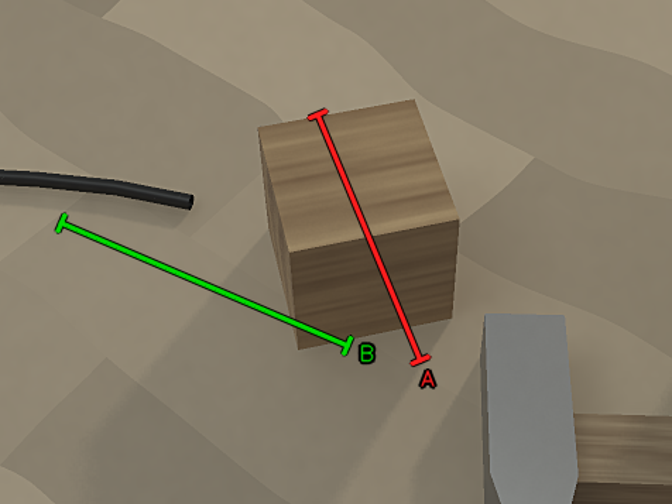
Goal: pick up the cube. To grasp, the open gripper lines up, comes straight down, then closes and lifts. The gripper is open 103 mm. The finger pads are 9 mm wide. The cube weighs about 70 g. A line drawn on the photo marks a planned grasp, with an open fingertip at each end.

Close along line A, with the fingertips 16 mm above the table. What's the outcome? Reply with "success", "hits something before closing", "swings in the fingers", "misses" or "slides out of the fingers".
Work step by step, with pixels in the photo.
Open fingertips: (317, 114) and (420, 360)
Way in: clear.
The fingers overlap it by 33 mm from their tips.
Width at the pads: 49 mm
Once gripped, the pads press on it head-on.
Weight: about 70 g
Center of mass: (356, 224), 4 mm horizontally from the middle of where it's gripped
The pads can hold that.
Answer: success
